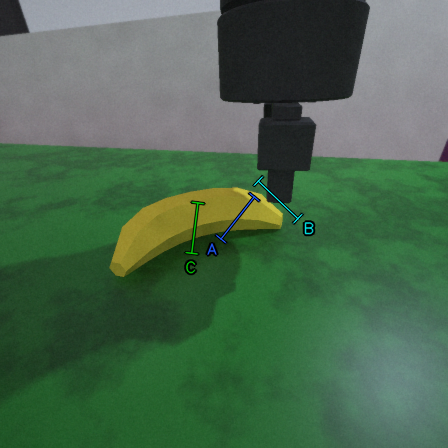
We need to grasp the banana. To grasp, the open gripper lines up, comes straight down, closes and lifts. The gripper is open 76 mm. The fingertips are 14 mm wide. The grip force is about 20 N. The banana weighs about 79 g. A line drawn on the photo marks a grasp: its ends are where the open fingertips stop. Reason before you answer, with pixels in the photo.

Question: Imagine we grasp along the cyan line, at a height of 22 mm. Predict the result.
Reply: Open fingertips: (258, 181) and (297, 218)
Way in: clear.
Between the pads: nothing. They close 2 mm short of it.
Answer: The fingers miss it, and close on air.
